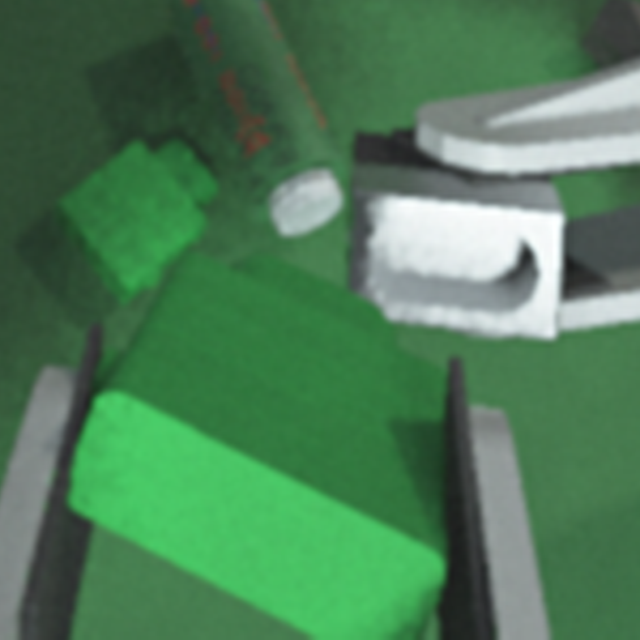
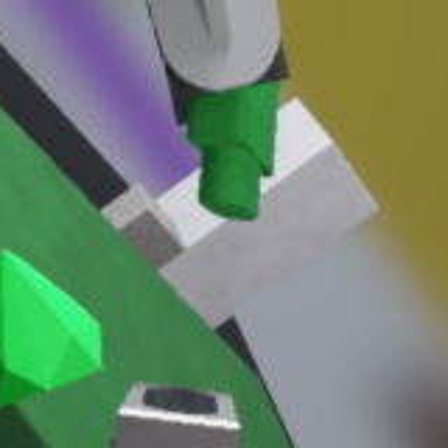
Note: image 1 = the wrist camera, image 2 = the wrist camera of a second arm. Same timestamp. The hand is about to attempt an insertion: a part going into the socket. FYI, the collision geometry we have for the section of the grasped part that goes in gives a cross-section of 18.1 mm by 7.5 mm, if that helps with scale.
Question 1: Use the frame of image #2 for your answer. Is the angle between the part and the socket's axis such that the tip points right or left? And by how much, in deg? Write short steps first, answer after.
Tip at [228, 211]
20 mm back along its center line: [238, 93]
If it were straight, that would be at [238, 91]
The difference has a component of 0.1 px left
At about 5.85 px/mm, that's 0.1 / 5.85 = 0.0 mm
Its back end leans asin(0.0 / 20) = 0° that way
Final answer: 0°
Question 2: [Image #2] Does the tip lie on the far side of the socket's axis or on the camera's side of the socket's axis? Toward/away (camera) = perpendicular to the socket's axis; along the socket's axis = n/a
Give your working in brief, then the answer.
Image #2: tip at [228, 211], socket at [180, 400]
Image #1: tip at [310, 312], socket at [453, 265]
Let g be the gap along the axis, d the offset away from image #2's camera, and s the offset to the right in image #2
s ≈ 4.5 mm
In image #2 it looks 28.2 mm out along the axis: 0.99 g + 0.14 d = 28.2
In image #1 it looks -14.8 mm across the axis (right is positive): -0.97 d + 0.24 s = -14.8
Solving: g = 26.2 mm, d = 16.4 mm
Final answer: Far side
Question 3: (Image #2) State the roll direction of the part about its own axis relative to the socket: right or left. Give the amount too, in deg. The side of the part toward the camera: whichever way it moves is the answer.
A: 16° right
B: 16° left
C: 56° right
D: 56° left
B
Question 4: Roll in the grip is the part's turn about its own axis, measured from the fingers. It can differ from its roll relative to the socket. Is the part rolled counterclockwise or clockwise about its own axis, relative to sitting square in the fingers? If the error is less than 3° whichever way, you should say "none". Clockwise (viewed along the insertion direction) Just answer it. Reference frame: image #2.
Clockwise
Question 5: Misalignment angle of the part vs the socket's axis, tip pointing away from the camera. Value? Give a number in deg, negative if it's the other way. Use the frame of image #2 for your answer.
-5
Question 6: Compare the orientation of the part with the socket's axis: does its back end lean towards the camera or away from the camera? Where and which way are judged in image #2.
Away
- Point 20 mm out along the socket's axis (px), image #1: [467, 350]
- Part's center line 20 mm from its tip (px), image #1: [279, 422]
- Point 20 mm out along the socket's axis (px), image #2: [195, 245]
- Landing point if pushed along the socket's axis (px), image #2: [213, 387]
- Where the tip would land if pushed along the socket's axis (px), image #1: [320, 209]
